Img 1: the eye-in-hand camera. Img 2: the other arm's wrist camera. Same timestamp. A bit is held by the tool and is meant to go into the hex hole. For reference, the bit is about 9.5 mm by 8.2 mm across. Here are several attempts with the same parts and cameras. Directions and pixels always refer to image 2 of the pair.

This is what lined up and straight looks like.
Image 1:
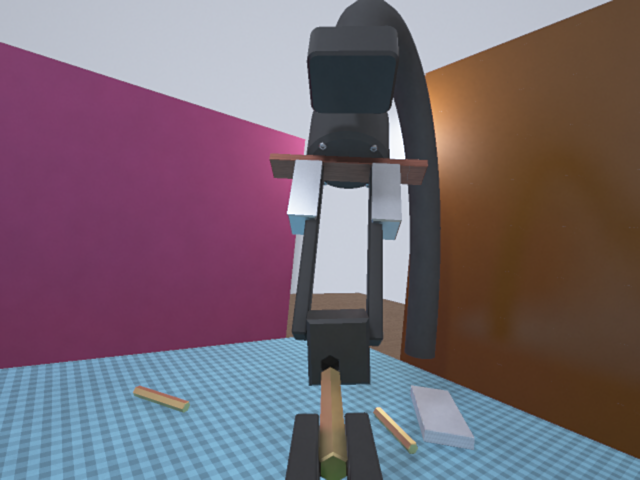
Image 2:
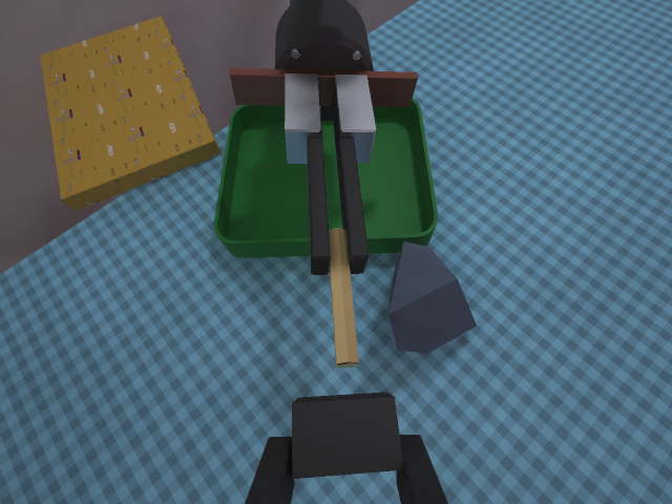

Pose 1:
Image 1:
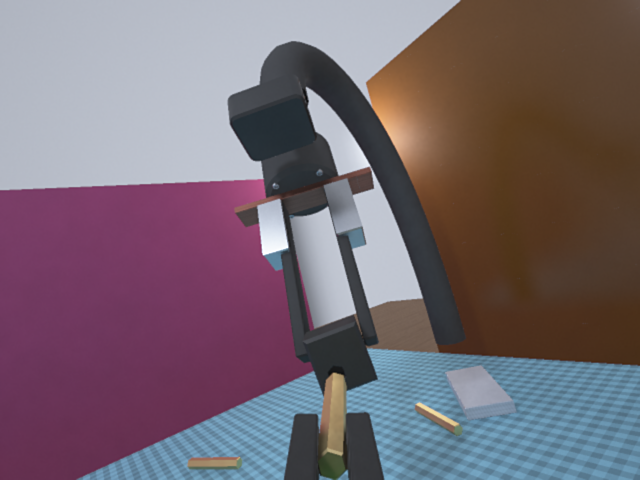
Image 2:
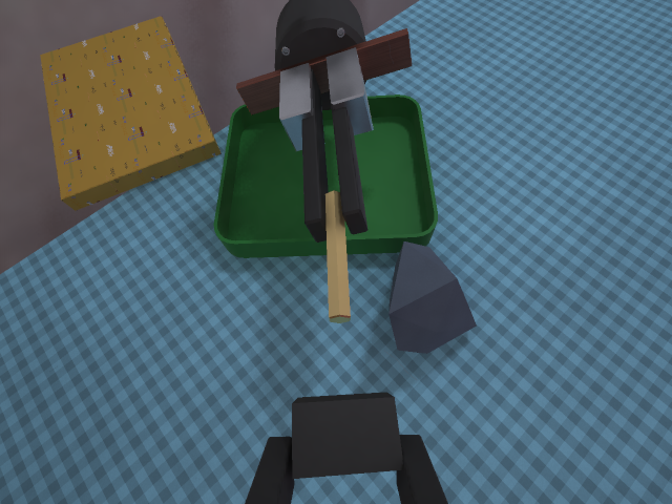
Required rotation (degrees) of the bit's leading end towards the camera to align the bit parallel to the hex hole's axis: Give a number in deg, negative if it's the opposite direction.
-0.1
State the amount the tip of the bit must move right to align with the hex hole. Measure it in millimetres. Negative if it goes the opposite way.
1
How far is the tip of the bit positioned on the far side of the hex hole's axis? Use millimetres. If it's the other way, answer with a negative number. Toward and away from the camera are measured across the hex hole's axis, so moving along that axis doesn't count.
-7
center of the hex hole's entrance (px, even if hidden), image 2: x=350, y=402

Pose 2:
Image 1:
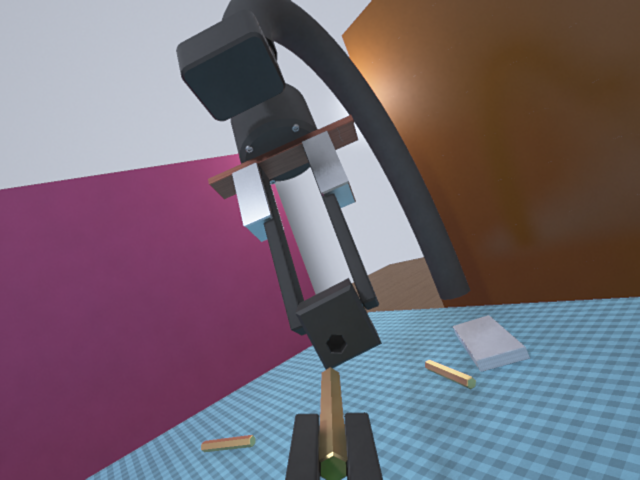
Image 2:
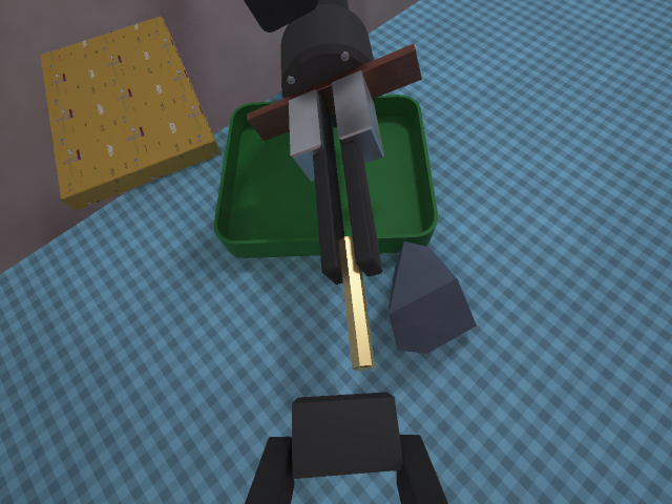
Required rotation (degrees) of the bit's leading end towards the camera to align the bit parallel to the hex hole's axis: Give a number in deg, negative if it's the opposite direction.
0.8
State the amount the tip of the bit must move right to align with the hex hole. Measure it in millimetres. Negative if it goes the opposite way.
-6
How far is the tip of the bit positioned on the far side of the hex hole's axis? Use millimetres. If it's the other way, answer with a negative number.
9
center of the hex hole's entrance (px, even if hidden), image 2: x=350, y=402

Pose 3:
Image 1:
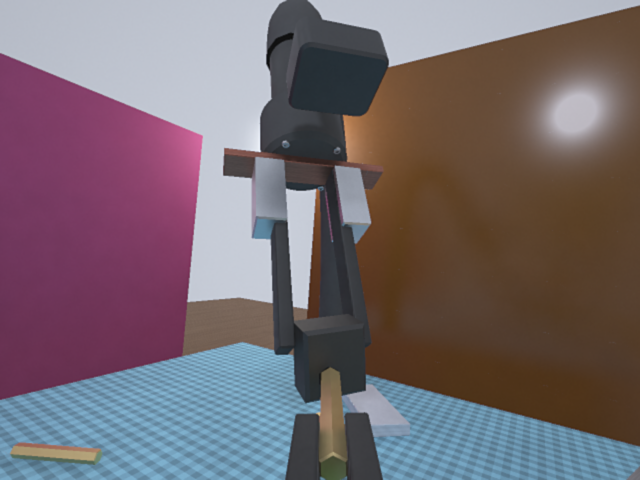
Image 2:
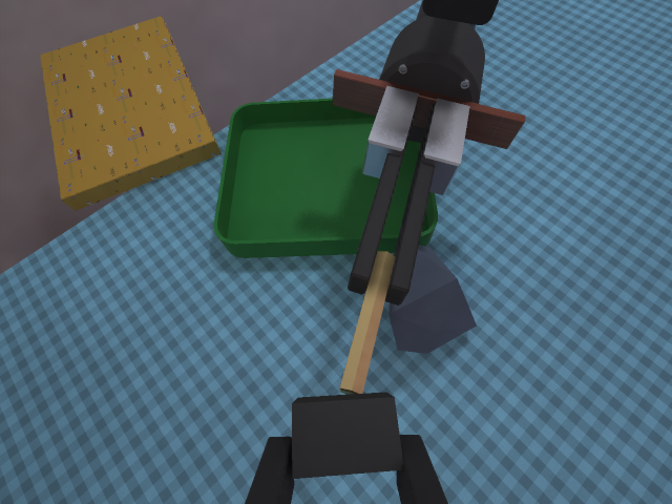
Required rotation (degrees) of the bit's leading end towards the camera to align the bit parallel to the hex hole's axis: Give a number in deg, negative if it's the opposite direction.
-2.2
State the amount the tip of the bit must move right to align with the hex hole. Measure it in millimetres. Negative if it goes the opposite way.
0
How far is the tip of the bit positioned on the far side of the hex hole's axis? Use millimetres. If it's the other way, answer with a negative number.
-2
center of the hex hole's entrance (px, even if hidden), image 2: x=350, y=402
